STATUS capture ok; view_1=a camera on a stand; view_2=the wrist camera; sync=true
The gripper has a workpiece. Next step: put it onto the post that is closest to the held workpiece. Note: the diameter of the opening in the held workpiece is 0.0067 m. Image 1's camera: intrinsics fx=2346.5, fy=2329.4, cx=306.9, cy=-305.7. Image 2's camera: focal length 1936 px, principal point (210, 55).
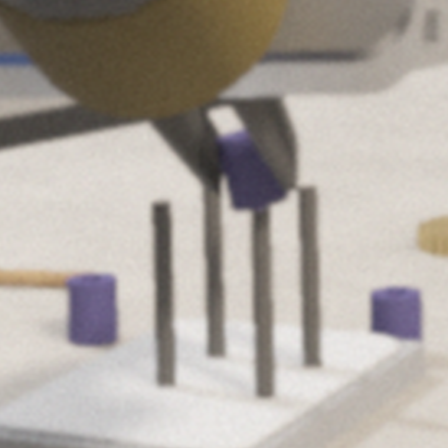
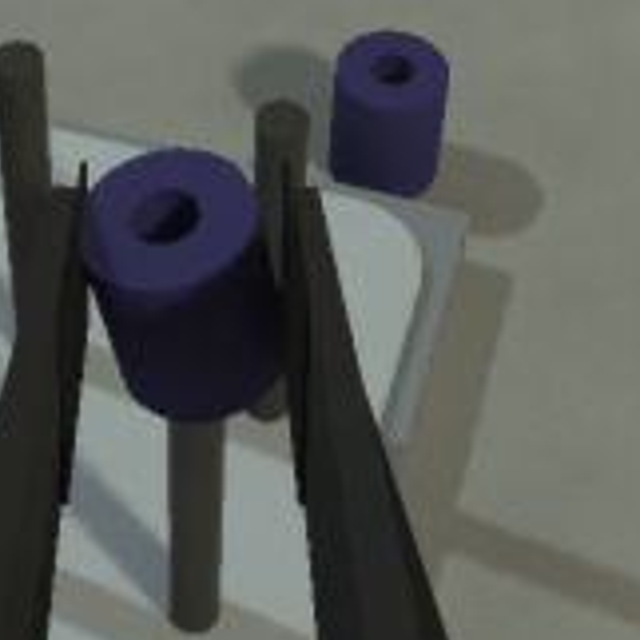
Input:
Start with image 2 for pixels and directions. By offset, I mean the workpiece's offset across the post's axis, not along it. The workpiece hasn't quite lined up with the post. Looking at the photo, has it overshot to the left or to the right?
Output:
It has overshot to the right.

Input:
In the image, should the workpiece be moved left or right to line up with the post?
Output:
Left

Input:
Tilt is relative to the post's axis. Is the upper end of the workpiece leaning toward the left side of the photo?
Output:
Yes

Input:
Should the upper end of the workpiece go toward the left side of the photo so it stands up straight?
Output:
No

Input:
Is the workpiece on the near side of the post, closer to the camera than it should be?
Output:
Yes
